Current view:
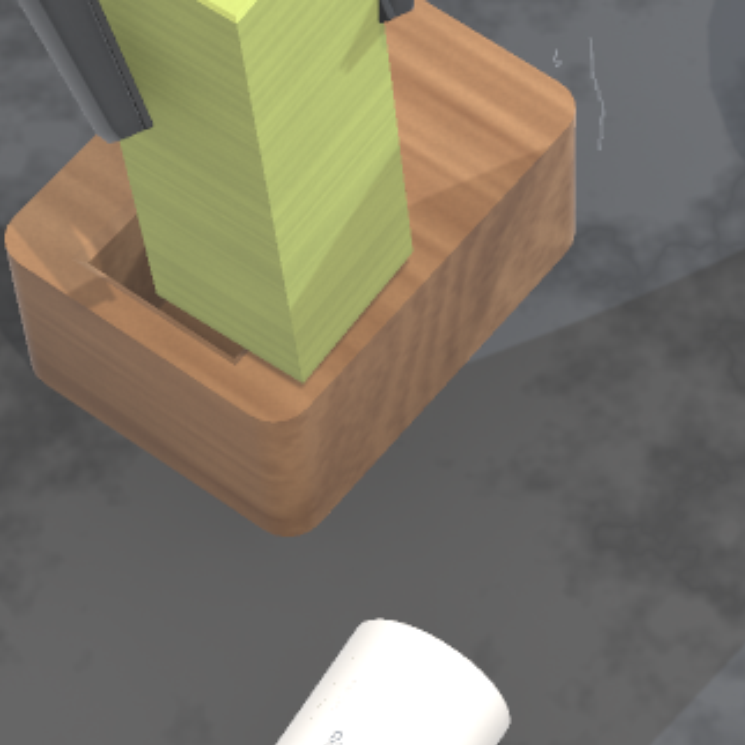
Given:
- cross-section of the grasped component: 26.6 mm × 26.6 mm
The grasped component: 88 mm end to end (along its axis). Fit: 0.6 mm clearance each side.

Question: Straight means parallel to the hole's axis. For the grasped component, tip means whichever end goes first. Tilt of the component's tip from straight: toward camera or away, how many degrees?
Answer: Away, 2.3°
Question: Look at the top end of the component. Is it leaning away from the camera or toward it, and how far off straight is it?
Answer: Toward the camera, 2.3 degrees
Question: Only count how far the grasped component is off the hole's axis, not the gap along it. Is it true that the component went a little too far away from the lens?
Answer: No
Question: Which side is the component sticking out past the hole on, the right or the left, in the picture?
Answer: right
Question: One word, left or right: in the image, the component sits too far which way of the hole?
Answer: right
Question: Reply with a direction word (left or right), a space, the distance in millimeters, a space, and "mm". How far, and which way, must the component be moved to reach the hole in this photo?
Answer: left 9 mm
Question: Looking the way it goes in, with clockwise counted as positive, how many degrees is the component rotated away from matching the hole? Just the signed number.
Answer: -1.7
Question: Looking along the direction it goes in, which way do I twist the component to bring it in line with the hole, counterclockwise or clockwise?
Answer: Twist it 1.7° clockwise.
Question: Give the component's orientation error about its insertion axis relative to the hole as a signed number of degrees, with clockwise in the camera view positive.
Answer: -1.7°
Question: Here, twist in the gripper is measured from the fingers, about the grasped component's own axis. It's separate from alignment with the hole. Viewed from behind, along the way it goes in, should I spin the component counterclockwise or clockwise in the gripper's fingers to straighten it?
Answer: clockwise
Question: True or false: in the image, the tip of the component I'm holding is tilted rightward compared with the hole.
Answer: True
